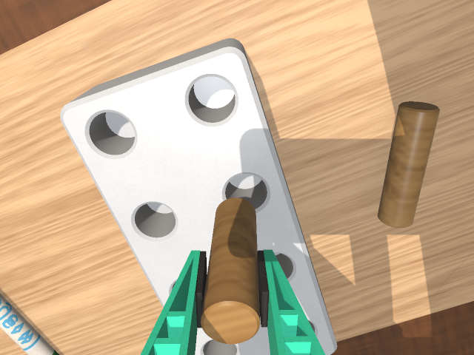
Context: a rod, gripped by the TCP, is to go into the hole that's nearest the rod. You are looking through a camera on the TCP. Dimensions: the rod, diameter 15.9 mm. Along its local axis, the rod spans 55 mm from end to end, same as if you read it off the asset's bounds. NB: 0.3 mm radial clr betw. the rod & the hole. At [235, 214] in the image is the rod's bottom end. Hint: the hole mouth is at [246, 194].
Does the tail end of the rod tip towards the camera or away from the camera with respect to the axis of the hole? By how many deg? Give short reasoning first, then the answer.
If it were straight, the rod would be seen about 30° from end-on
It's seen about 32° from end-on
Its tail end leans 32 - 30 = 2° away from the camera, so its tip points towards the camera
Answer: 2° away
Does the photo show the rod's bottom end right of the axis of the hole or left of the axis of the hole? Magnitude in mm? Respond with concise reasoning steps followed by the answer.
Tip at [235, 214], hole at [246, 194]
Gap along the axis ≈ 2.0 mm
Pushed straight in, it lands at [235, 211]
Its miss has a component of 11.1 px left
Scale that way ≈ 2.55 px/mm
Offset = 11.1 / 2.55 = 4.4 mm
Answer: 4.4 mm left
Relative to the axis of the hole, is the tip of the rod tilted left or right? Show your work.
Tip at [235, 214]
50 mm back along its center line: [231, 310]
If it were straight, that would be at [236, 305]
The difference has a component of 5.7 px left
At about 3.62 px/mm, that's 5.7 / 3.62 = 1.6 mm
Its tail end leans asin(1.6 / 50) = 2° that way, so its tip points right
Answer: Right
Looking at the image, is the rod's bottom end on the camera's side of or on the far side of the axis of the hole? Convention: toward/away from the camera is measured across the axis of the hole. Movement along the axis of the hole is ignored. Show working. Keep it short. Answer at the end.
Tip at [235, 214], hole at [246, 194]
Gap along the axis ≈ 2.0 mm
Pushed straight in, it lands at [235, 211]
Its miss has a component of 17.1 px away from the camera
Scale that way ≈ 2.24 px/mm
Offset = 17.1 / 2.24 = 7.6 mm
Answer: Far side
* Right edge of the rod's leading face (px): [254, 213]
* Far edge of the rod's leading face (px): [236, 229]
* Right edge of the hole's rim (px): [267, 193]
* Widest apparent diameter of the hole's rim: 42 px
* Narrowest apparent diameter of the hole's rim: 37 px
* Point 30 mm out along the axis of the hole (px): [249, 237]
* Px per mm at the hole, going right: 2.6
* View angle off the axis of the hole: 27°
